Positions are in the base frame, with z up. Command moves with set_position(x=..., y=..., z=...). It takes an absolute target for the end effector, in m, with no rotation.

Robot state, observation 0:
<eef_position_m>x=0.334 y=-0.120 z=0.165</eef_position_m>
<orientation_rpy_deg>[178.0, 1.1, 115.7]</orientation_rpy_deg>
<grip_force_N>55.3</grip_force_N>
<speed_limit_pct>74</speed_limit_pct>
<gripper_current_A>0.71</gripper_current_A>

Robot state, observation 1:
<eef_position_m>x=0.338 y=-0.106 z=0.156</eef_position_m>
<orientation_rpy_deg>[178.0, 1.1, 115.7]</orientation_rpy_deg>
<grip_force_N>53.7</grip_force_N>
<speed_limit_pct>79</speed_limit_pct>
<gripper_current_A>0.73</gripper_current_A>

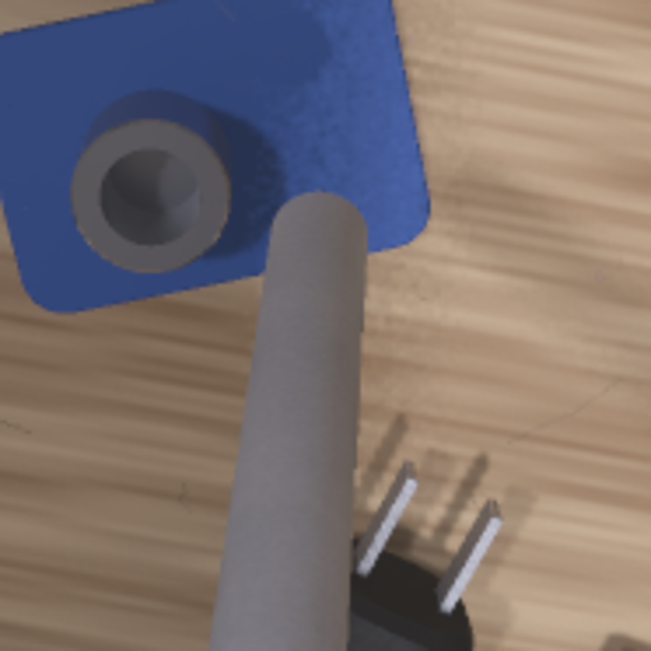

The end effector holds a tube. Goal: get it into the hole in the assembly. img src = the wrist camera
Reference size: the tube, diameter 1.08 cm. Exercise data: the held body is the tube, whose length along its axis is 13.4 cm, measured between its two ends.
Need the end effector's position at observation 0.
x=0.334 y=-0.120 z=0.165
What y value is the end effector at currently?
-0.106
